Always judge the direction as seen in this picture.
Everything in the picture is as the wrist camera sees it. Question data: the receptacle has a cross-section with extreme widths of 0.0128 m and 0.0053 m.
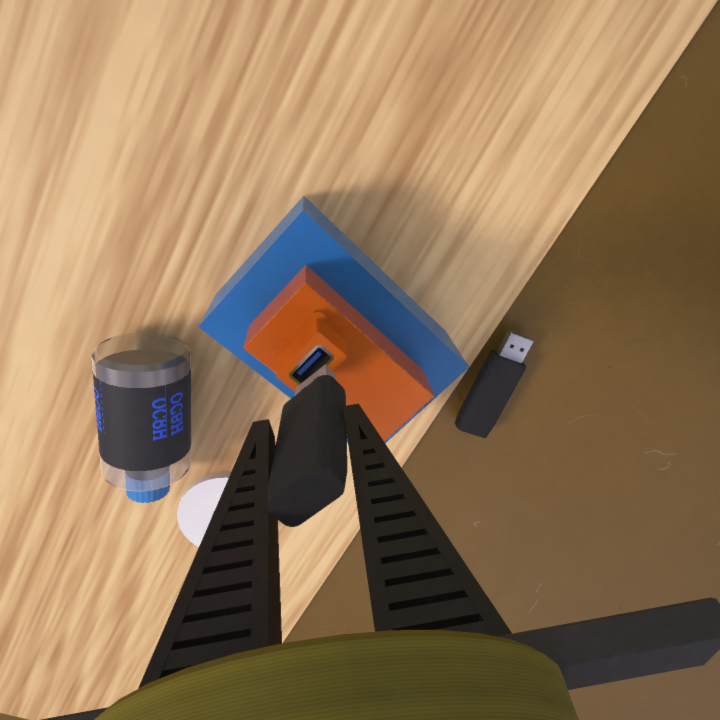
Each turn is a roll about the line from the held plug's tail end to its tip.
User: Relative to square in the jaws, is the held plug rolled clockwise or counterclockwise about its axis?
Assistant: counterclockwise
